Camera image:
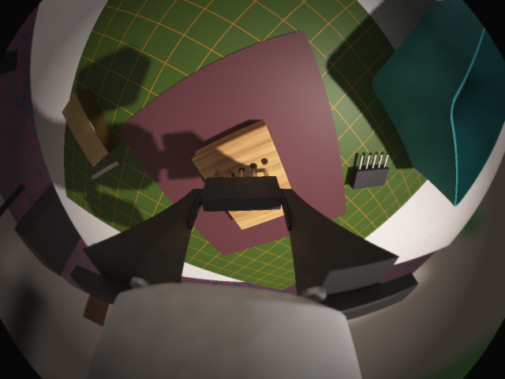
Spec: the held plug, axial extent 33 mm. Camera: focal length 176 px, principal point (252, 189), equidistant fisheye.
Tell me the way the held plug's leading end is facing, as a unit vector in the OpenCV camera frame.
[-0.05, -0.59, 0.80]

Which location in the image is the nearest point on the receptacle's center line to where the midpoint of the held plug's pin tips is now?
(241, 171)

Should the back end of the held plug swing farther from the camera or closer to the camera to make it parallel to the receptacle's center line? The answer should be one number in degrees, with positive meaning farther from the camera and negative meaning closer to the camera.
-1

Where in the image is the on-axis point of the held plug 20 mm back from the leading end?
(241, 189)

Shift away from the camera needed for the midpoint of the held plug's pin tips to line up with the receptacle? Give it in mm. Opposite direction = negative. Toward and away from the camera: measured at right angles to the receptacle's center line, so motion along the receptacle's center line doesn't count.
+0.3

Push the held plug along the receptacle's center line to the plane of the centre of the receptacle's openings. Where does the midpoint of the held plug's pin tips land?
(241, 170)

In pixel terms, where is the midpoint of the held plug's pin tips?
(241, 171)

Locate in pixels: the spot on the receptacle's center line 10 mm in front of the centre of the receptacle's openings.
(242, 178)

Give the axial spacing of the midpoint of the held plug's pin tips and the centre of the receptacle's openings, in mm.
1.2

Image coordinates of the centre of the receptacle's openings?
(241, 170)

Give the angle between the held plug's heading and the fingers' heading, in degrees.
8

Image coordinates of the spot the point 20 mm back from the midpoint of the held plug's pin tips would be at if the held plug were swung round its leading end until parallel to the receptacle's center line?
(241, 189)

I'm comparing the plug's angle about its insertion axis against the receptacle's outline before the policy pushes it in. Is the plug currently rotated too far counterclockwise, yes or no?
No.

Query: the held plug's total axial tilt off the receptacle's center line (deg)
1
